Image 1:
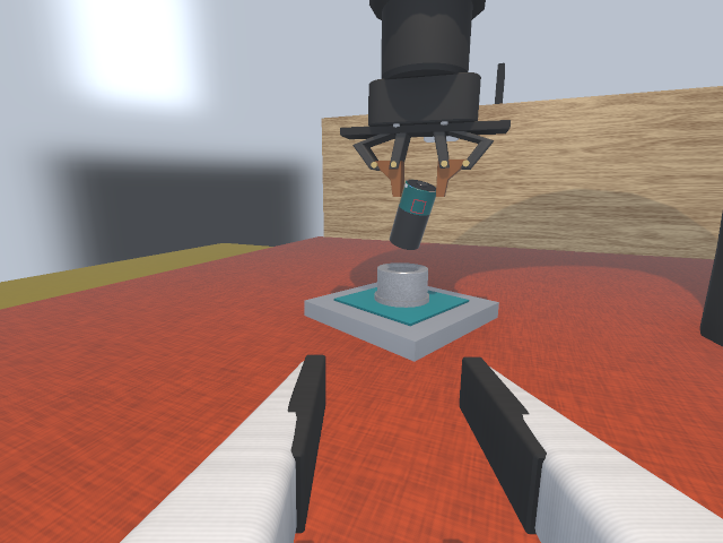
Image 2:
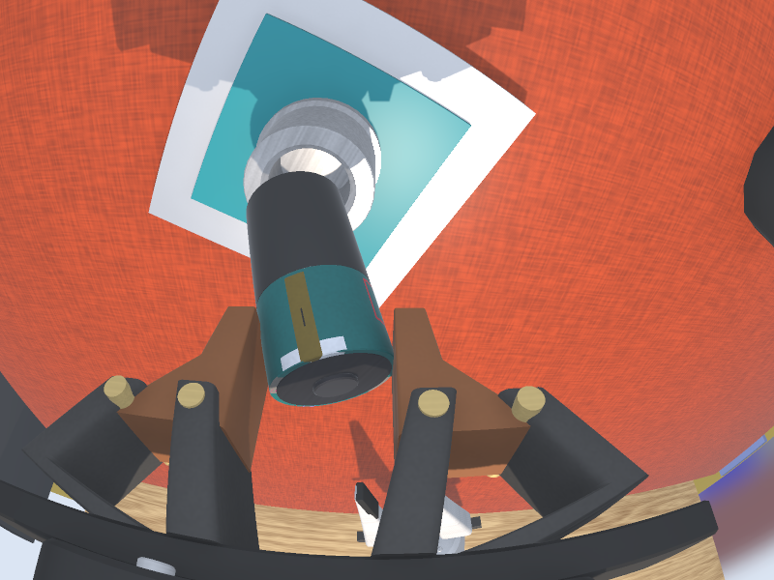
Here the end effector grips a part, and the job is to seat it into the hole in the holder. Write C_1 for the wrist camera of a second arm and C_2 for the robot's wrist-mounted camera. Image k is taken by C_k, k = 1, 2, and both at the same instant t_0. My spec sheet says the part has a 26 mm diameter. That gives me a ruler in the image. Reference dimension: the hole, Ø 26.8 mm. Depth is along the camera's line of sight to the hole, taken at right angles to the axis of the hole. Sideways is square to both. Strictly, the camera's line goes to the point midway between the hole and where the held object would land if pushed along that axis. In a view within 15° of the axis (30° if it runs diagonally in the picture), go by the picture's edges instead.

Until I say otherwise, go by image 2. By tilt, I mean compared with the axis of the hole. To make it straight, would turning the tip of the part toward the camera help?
No
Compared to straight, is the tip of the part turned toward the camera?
Yes
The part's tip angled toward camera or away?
toward
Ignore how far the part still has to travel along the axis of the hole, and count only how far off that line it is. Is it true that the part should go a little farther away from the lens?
Yes
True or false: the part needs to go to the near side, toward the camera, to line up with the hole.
False
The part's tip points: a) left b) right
a
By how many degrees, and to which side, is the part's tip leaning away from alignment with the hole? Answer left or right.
20 degrees, left
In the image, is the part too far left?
Yes
